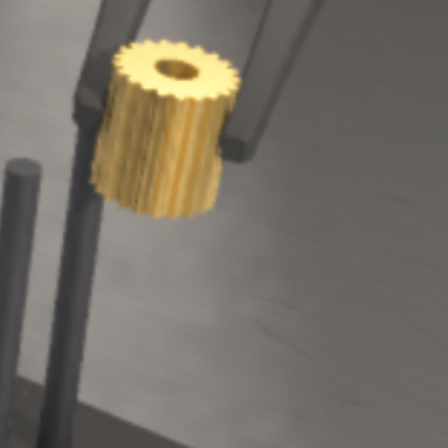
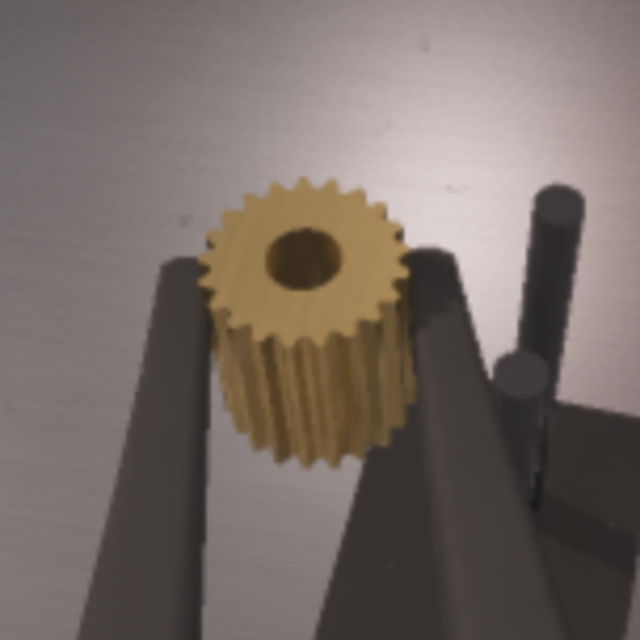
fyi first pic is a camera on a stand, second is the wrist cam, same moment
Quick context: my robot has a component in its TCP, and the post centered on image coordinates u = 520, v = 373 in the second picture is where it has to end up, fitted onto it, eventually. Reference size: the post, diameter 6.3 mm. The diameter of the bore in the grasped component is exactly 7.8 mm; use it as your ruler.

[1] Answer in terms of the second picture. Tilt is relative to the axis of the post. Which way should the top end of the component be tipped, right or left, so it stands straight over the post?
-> It should be tipped right.
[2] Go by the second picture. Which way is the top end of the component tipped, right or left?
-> It's tipped left.
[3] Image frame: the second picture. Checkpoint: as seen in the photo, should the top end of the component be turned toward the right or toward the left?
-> right
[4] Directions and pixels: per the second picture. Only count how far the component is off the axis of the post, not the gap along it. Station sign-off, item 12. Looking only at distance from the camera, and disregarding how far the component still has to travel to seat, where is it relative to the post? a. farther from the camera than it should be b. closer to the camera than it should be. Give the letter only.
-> b
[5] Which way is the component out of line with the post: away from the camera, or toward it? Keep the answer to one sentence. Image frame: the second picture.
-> It is out of line toward the camera.
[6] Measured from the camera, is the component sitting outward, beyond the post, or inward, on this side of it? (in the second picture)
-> Inward
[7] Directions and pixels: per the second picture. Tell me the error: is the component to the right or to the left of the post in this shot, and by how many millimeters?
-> To the left, 21.7 millimeters
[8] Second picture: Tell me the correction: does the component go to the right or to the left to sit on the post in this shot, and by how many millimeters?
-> To the right, 21.7 millimeters
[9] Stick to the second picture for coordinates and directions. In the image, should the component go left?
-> No
